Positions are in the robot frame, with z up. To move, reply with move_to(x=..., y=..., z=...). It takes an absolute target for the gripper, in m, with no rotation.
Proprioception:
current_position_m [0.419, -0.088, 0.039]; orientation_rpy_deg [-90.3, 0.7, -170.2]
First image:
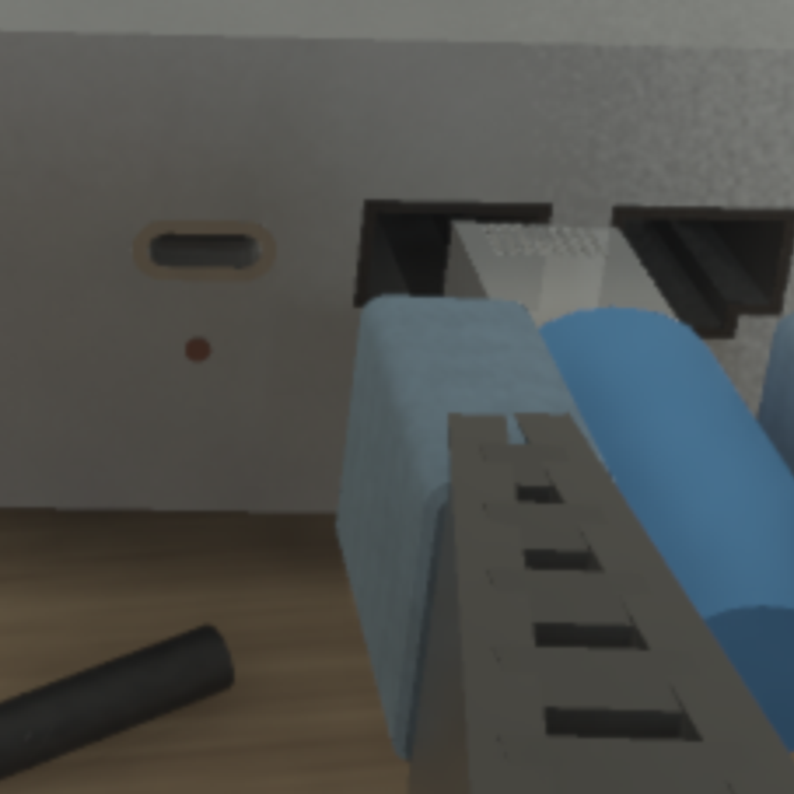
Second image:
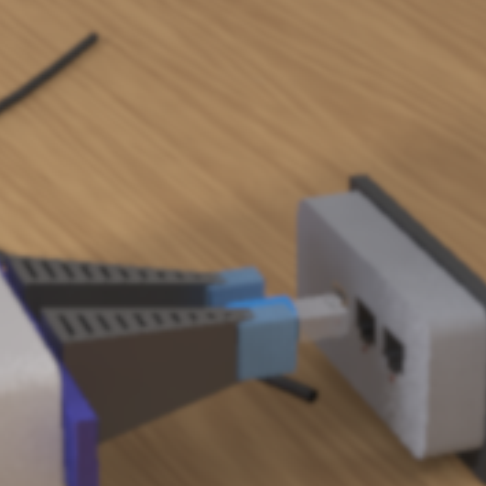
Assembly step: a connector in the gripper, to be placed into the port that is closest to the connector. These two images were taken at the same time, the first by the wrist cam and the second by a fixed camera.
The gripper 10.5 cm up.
move_to(x=0.419, y=-0.088, z=0.144)
